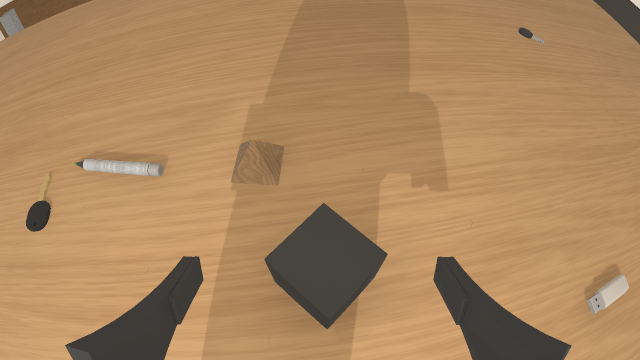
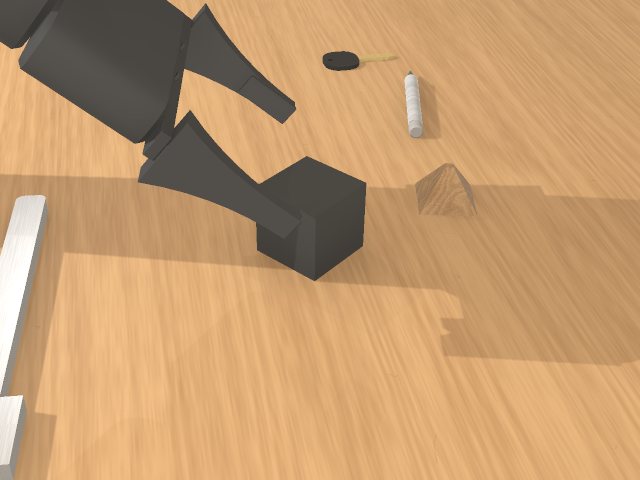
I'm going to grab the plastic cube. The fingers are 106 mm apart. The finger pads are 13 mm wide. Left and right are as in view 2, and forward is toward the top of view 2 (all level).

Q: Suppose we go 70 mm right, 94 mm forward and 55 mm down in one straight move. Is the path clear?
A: No
